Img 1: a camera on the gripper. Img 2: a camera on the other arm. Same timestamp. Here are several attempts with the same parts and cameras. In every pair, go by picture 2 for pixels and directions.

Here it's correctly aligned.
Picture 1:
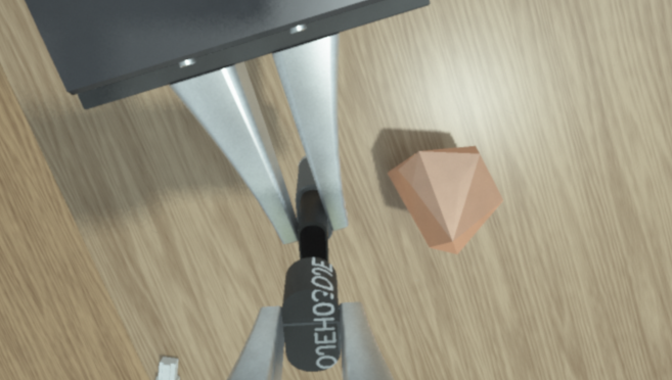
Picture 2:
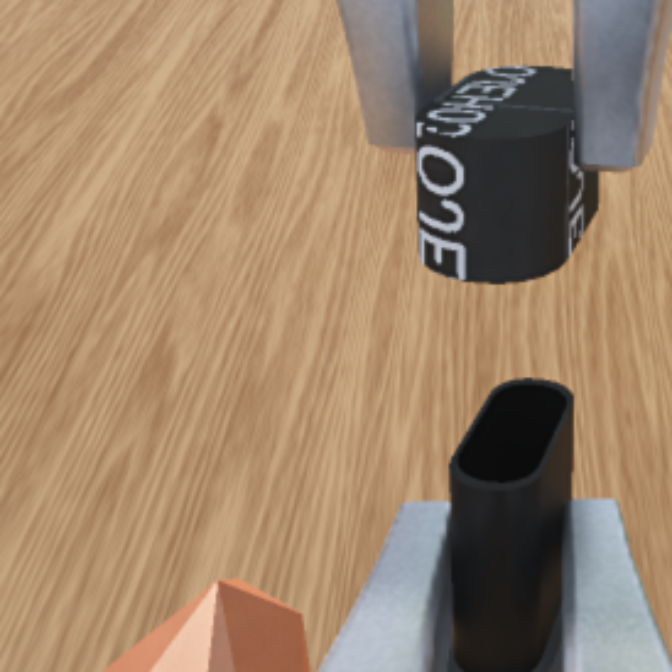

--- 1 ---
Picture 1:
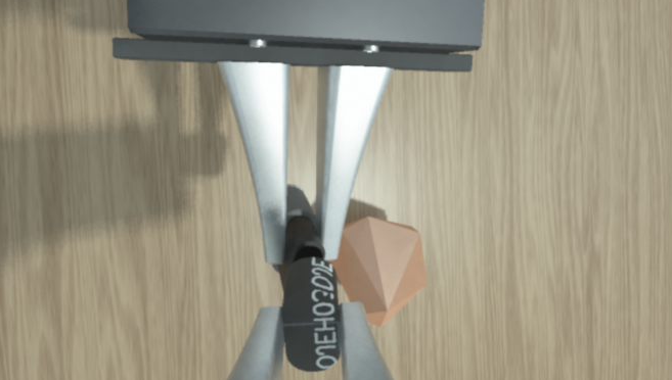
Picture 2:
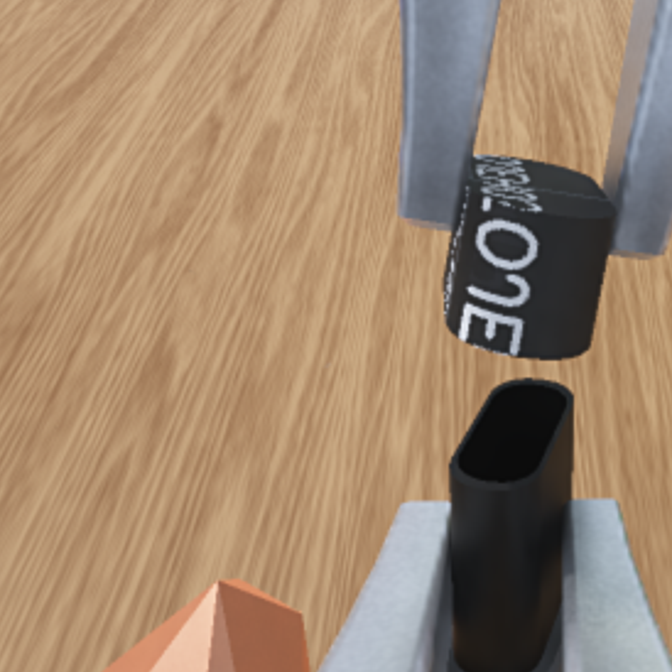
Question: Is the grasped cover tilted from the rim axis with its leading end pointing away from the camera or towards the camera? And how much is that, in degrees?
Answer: Towards, 9 deg

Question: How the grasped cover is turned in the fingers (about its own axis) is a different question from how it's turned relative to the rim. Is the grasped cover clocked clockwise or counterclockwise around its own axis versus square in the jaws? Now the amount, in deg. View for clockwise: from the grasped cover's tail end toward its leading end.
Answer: 0 deg

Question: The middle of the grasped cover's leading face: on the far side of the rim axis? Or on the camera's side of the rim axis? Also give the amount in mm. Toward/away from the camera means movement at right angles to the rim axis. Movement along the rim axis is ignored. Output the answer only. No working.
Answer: Camera's side, 0.2 mm

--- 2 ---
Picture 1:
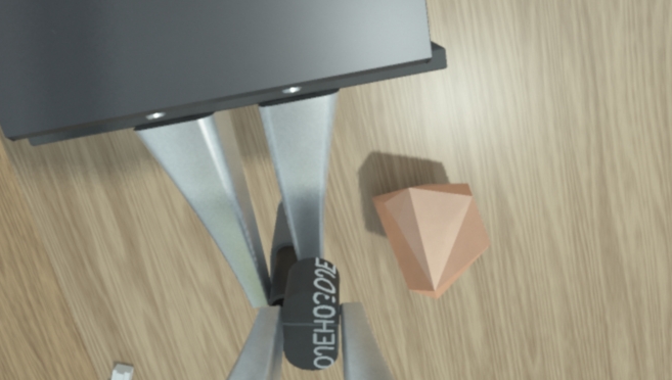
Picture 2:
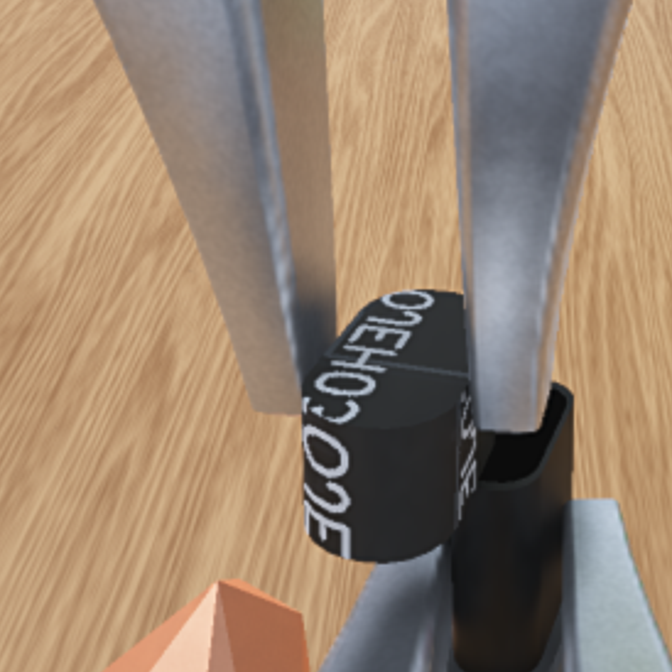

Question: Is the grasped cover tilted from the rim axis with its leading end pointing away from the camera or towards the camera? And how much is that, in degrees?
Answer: Away, 1 deg

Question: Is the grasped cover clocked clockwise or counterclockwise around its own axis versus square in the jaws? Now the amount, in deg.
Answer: Clockwise, 3 deg

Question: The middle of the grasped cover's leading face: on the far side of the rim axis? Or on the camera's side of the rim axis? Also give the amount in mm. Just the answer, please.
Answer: Camera's side, 8.3 mm

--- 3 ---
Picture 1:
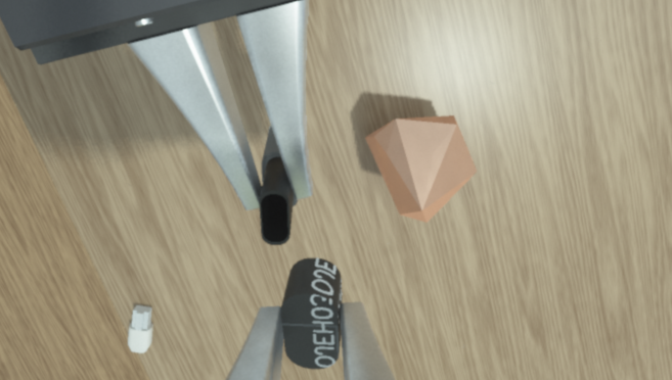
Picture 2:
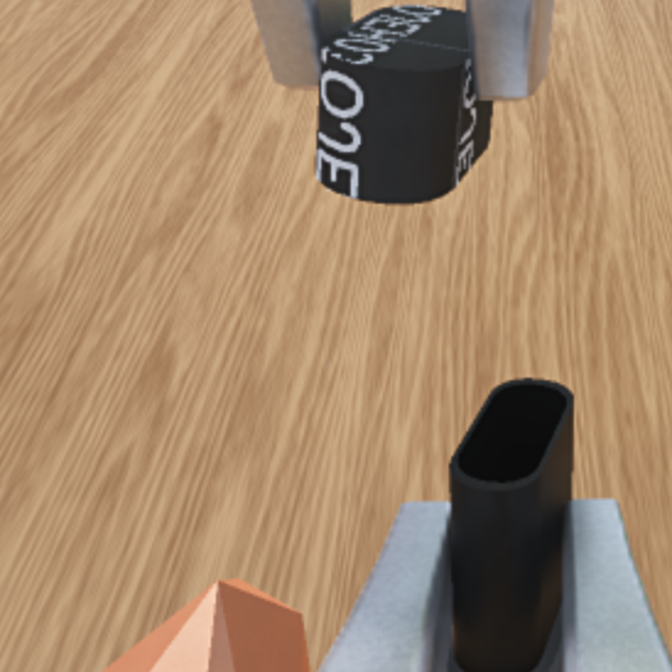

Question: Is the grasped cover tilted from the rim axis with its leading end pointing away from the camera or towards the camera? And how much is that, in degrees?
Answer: Away, 3 deg

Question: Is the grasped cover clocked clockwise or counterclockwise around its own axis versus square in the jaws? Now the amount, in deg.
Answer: 0 deg

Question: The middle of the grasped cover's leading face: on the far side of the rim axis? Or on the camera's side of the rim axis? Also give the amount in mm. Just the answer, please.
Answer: Far side, 11.3 mm

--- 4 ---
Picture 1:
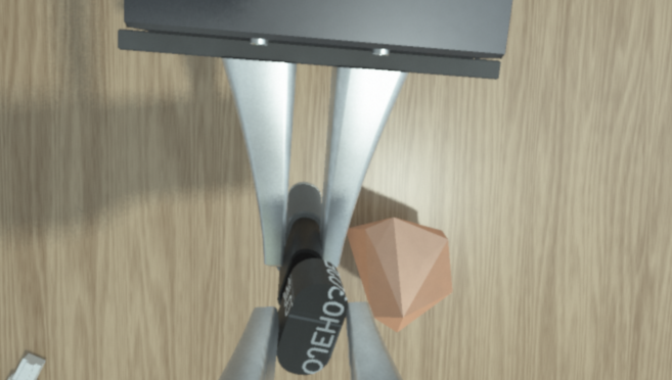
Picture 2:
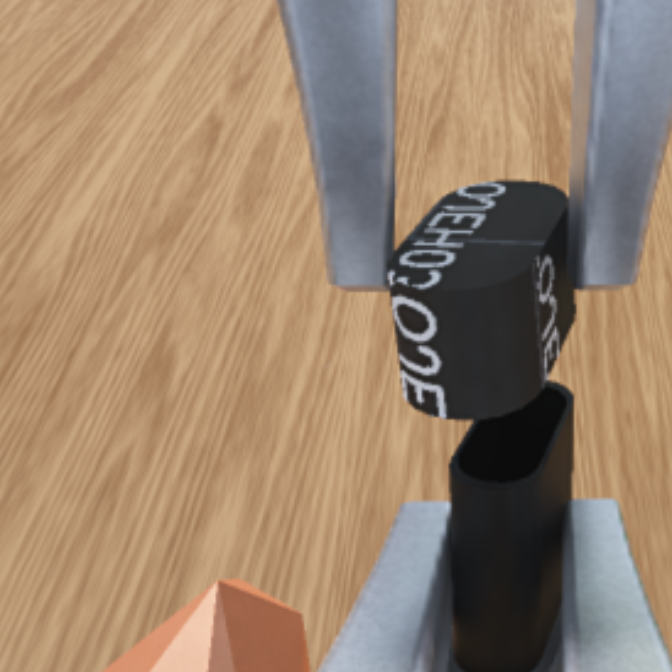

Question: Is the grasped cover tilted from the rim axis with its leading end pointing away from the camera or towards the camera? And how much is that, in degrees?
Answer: Away, 1 deg

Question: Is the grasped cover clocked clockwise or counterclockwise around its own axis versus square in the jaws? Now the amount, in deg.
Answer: Clockwise, 21 deg

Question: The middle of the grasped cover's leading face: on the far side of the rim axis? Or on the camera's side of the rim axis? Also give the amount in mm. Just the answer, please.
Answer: Far side, 0.7 mm
